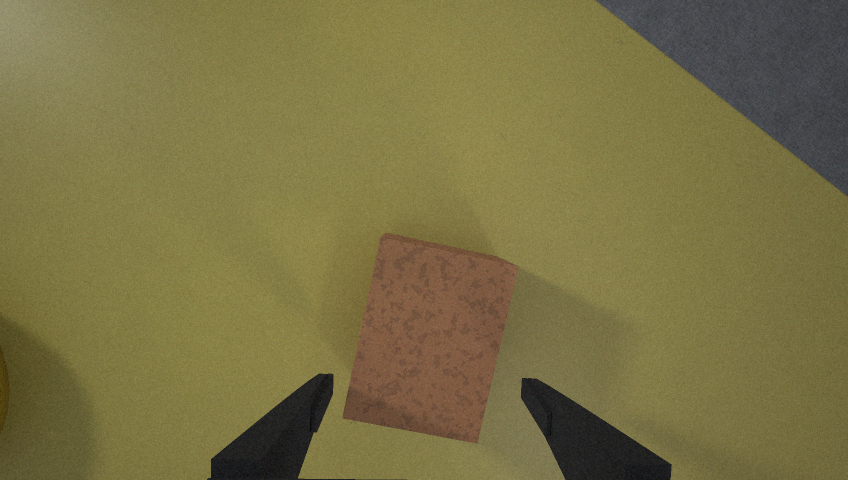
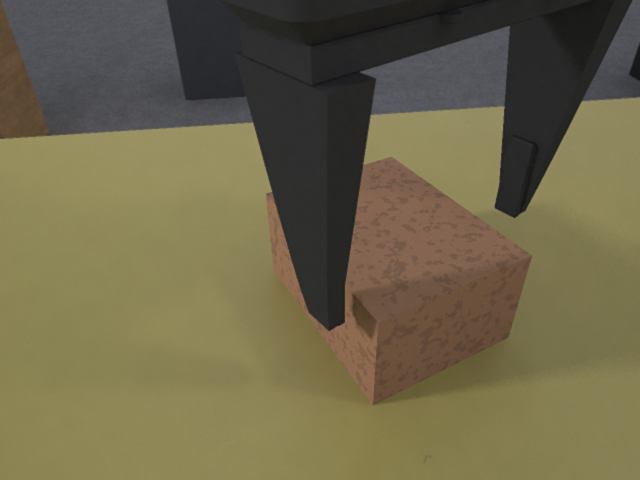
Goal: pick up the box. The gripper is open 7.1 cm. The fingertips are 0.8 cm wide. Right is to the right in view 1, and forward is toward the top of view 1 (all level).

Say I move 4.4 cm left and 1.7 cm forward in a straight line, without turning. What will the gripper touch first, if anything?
The box
